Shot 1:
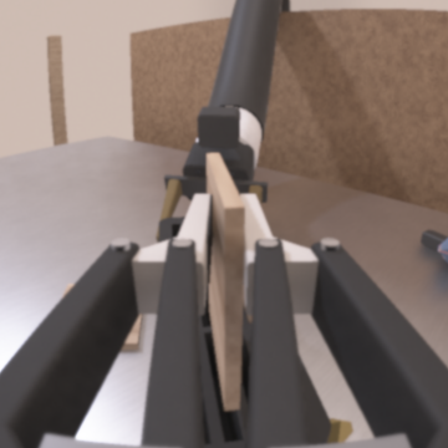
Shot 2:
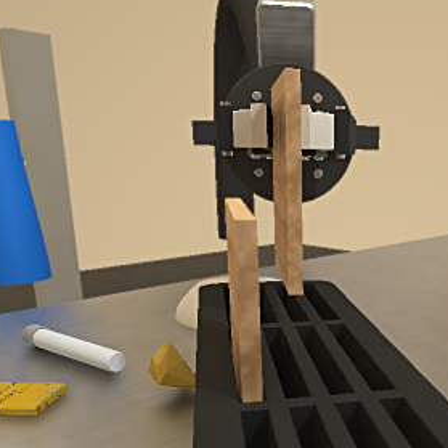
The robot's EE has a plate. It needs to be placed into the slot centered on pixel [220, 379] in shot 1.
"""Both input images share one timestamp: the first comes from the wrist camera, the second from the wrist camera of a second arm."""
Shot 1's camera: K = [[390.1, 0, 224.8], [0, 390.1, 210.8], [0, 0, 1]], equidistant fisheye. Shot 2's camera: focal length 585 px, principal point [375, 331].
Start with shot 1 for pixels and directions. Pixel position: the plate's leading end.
[222, 352]
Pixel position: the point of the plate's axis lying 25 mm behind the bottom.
[221, 302]
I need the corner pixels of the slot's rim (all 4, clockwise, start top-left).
[204, 332], [218, 331], [243, 439], [224, 442]
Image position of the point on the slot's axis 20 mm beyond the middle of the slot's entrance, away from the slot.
[220, 343]
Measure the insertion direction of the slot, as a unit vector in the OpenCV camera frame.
[0.00, 0.94, 0.35]
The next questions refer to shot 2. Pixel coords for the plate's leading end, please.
[287, 277]
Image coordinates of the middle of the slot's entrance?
[289, 300]
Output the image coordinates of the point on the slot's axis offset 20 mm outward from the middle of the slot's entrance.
[288, 253]
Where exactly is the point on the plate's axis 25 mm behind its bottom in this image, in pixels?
[286, 215]
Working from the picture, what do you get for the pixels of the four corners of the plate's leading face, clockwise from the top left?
[275, 263], [286, 263], [303, 295], [288, 295]
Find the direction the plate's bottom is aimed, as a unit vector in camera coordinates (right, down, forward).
[-0.02, 0.96, 0.29]
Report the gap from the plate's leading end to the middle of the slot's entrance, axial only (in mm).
11.1
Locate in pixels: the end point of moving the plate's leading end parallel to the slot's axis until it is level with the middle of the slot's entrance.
[288, 303]
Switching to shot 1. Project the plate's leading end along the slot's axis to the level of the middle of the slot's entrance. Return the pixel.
[222, 371]
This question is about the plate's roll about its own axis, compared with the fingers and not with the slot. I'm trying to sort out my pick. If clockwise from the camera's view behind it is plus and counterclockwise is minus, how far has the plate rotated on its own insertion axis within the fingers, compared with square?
-7°
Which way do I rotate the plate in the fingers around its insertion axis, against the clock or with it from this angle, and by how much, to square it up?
With the clock, 7°
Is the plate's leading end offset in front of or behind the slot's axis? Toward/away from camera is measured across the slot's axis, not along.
behind
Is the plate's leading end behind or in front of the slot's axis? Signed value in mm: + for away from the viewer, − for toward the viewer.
5.1
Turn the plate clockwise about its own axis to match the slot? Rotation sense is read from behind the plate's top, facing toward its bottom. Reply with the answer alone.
no
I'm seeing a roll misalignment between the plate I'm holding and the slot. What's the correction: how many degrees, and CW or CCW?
2° CCW
